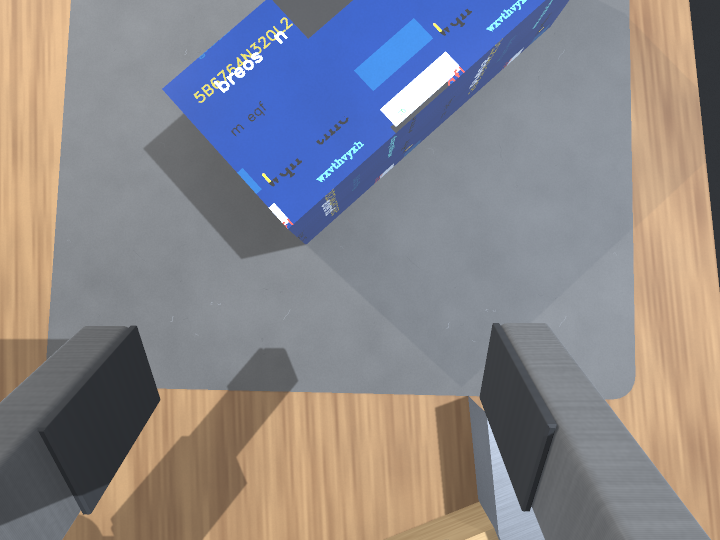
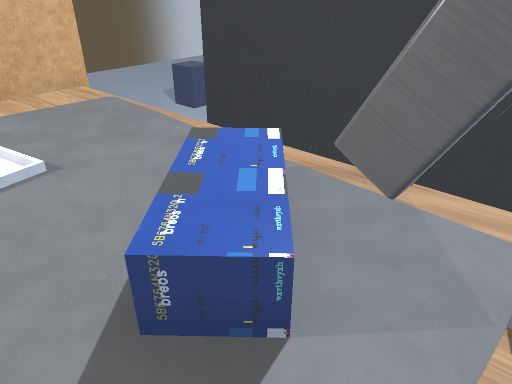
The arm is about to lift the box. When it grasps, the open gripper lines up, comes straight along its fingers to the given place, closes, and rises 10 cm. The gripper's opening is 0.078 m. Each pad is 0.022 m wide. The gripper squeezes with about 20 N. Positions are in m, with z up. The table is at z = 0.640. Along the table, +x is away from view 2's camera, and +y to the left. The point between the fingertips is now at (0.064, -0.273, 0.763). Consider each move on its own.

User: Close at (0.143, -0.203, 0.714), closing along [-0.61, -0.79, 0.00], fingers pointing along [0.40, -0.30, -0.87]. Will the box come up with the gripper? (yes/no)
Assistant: no

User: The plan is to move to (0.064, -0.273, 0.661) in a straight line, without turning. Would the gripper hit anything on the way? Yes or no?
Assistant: No

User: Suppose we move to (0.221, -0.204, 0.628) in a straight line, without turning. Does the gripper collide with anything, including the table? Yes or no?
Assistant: Yes

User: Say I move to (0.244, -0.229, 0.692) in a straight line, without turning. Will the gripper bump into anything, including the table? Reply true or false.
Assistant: true
